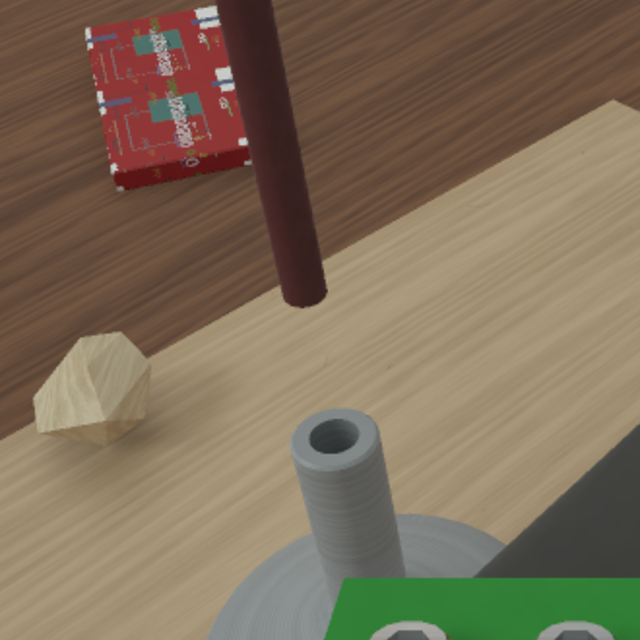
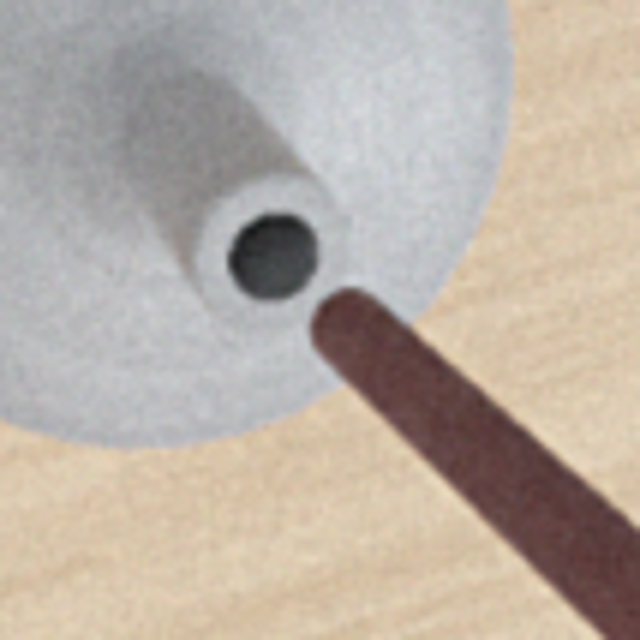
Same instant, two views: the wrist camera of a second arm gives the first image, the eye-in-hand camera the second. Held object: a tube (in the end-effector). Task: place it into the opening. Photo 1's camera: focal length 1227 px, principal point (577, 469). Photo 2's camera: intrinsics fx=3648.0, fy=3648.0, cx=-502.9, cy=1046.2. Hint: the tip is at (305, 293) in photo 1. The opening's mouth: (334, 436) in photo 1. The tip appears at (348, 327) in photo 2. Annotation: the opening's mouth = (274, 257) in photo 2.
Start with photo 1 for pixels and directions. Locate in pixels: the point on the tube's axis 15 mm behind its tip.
(279, 171)
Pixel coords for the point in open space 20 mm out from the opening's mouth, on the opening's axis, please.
(303, 300)
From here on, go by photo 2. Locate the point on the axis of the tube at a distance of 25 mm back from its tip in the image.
(454, 426)
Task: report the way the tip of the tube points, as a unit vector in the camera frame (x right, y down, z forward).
[0.00, -0.39, 0.92]
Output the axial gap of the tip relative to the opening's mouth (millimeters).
22
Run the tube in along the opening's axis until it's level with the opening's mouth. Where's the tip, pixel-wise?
(276, 234)
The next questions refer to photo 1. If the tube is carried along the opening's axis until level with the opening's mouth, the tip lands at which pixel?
(338, 443)
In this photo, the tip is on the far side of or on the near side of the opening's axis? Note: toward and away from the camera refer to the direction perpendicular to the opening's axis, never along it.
Near side
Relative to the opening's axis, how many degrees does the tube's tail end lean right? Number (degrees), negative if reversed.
1
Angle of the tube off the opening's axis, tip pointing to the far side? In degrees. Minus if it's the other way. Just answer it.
4
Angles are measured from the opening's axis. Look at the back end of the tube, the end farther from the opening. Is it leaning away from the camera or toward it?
Toward it
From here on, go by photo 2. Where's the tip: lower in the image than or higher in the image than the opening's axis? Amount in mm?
1 mm higher
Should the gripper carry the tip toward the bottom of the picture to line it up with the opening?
Yes
